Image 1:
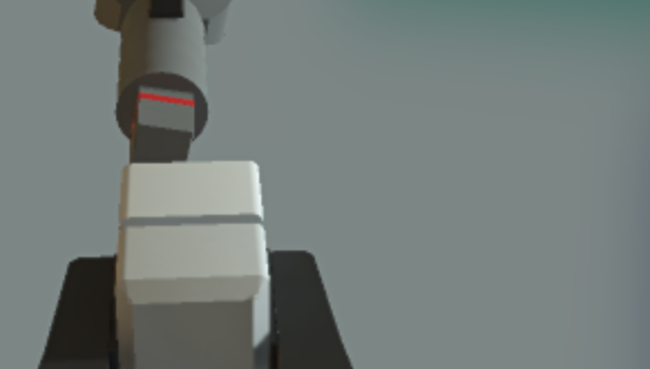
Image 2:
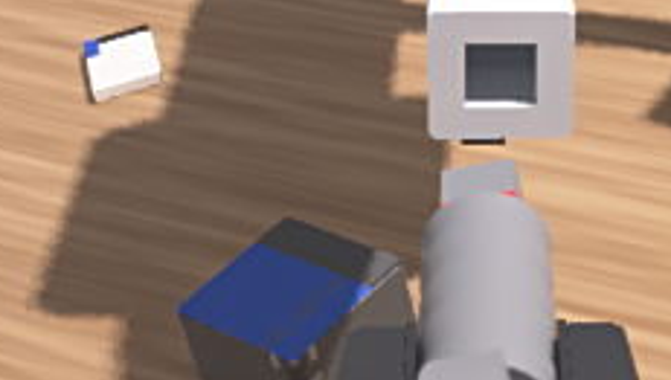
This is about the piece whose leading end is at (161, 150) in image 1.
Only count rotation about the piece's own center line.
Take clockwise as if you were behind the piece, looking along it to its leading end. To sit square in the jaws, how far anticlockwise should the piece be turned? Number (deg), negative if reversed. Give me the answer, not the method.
-12
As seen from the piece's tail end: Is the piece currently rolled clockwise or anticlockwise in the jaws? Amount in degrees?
Anticlockwise, 12°
